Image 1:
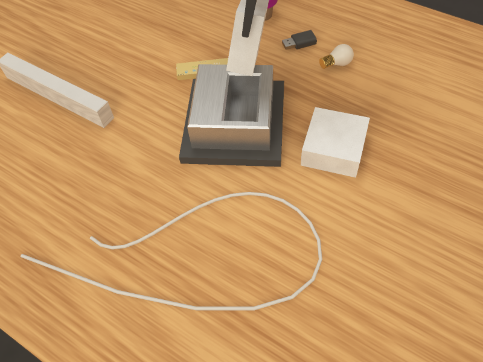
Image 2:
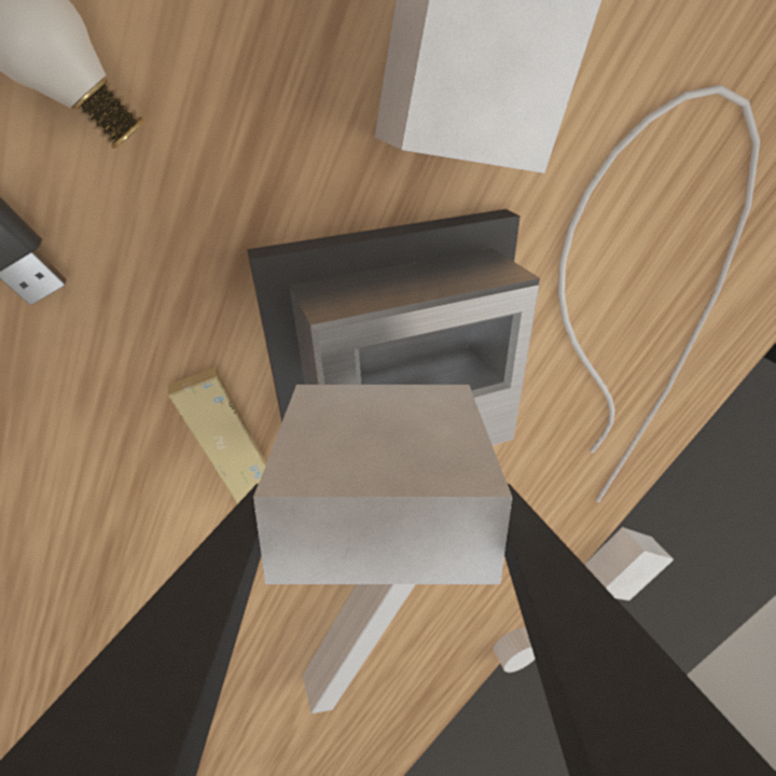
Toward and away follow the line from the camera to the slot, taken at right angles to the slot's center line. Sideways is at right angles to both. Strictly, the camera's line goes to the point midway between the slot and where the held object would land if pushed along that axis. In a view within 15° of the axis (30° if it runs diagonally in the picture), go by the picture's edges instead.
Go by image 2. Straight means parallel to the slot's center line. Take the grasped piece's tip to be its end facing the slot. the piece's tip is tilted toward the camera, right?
no

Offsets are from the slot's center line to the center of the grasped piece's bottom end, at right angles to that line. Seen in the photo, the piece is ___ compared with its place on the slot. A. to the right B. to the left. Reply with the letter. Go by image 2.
B

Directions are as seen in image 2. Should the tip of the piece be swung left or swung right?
It should be swung left.

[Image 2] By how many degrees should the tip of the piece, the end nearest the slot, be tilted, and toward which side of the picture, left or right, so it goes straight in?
12.0° to the left

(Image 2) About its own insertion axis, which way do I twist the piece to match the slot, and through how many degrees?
Counterclockwise, through 4.0 degrees.

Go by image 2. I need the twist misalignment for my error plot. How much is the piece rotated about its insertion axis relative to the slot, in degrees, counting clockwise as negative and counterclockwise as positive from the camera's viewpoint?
-4.0°
